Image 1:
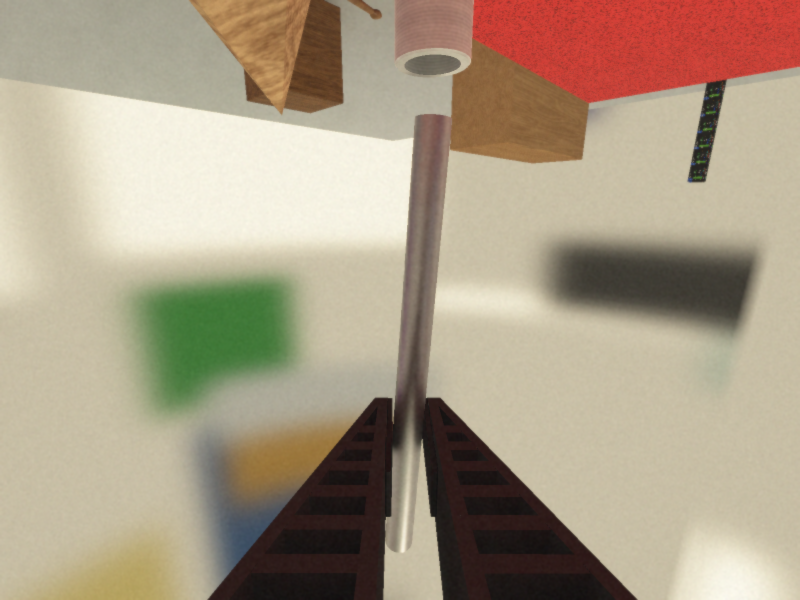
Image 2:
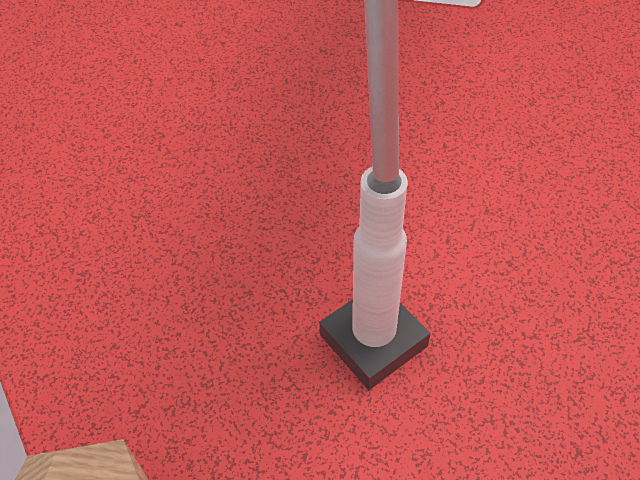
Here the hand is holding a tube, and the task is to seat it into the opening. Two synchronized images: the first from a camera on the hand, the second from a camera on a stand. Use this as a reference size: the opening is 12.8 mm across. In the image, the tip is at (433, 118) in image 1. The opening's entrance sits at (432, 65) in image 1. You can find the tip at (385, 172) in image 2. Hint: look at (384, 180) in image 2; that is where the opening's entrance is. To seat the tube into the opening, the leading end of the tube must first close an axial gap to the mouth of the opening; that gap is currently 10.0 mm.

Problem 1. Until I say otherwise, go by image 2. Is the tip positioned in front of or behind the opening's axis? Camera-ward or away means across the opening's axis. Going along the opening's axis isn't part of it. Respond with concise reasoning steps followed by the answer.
Image 2: tip at (385, 172), opening at (384, 180)
Image 1: tip at (433, 118), opening at (432, 65)
Let g be the gap along the axis, d the offset away from image 2's camera, and s the offset to the right in image 2
s ≈ 0.4 mm
In image 2 it looks 3.0 mm out along the axis: 0.67 g + 0.74 d = 3.0
In image 1 it looks 11.1 mm out along the axis: 0.95 g - 0.3 d - 0.01 s = 11.1
Solving: g = 10.1 mm, d = -5.1 mm
Answer: in front
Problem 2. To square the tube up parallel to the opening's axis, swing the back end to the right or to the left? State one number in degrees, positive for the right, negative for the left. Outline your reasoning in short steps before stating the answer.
Tip at (385, 172)
50 mm back along its center line: (382, 56)
If it were straight, that would be at (393, 56)
The difference has a component of 11.0 px to the left
At about 3.4 px/mm, that's 11.0 / 3.4 = 3.2 mm
Its back end leans asin(3.2 / 50) = 4° that way, so its tip points to the right
Answer: +4
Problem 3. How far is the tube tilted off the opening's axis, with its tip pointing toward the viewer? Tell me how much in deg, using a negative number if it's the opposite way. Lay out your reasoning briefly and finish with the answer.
Tip at (385, 172)
50 mm back along its center line: (382, 56)
If it were straight, that would be at (393, 56)
The difference has a component of 0.7 px away from the viewer
At about 2.17 px/mm, that's 0.7 / 2.17 = 0.3 mm
Its back end leans asin(0.3 / 50) = 0° that way
Answer: 0
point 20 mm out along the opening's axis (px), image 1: (430, 159)
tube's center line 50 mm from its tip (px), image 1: (417, 310)
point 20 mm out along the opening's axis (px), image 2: (386, 141)
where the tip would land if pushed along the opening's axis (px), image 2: (384, 191)
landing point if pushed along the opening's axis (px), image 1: (434, 72)
